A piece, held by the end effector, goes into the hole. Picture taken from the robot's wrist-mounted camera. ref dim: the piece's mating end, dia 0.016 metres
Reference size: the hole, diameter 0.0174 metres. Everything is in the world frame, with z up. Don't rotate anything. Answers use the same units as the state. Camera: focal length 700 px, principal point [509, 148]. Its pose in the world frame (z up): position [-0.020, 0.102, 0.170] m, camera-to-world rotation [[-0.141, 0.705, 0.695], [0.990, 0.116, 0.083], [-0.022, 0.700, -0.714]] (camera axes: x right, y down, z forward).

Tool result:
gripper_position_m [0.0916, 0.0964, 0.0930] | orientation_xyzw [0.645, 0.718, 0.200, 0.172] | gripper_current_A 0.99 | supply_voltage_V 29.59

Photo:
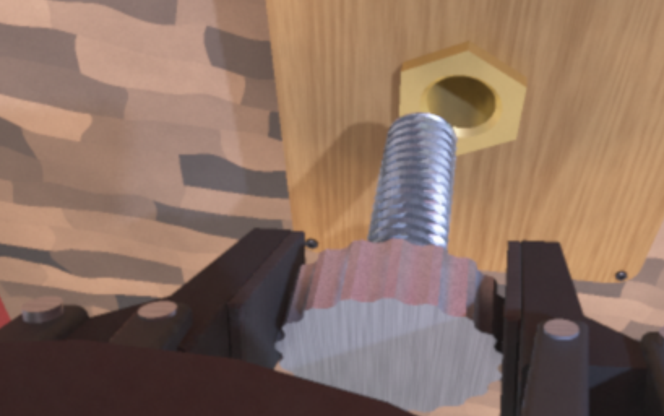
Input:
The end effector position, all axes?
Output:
[0.0916, 0.0964, 0.0930]

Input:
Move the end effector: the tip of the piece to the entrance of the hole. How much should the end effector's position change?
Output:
[0.0045, 0.0079, -0.0166]
